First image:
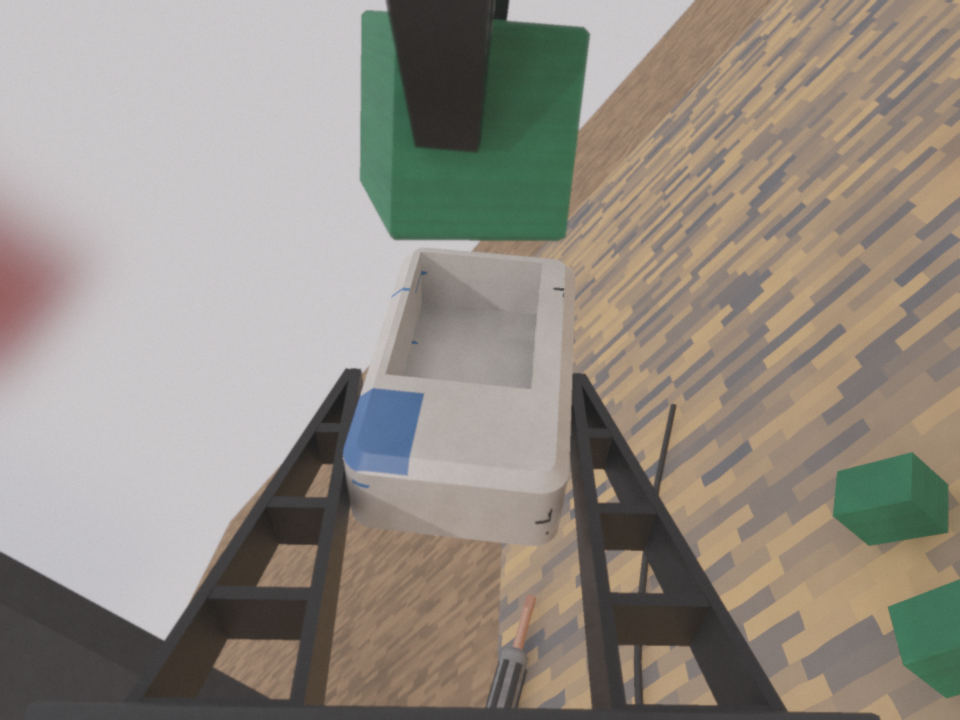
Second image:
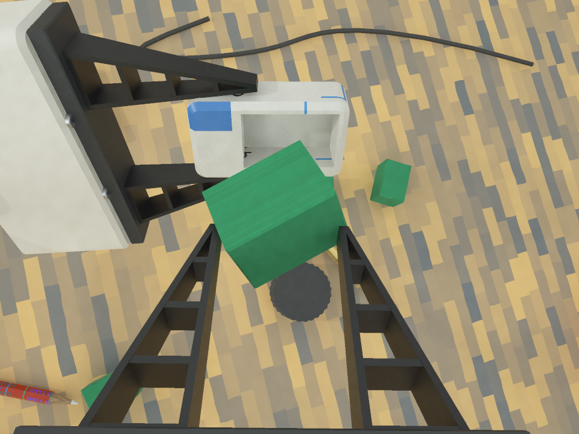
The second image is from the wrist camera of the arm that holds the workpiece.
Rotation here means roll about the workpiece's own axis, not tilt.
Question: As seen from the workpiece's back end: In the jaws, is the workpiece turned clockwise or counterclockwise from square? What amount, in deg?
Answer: Counterclockwise, 19.7°

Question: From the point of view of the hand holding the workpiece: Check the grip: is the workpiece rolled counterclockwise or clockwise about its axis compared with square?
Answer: Counterclockwise

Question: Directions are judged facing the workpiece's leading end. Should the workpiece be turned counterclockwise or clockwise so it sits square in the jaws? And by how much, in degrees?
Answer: Counterclockwise, 19.7°

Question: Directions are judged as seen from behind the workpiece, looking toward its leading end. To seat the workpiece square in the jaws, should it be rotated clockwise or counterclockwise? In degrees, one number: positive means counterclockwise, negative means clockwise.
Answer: -19.7
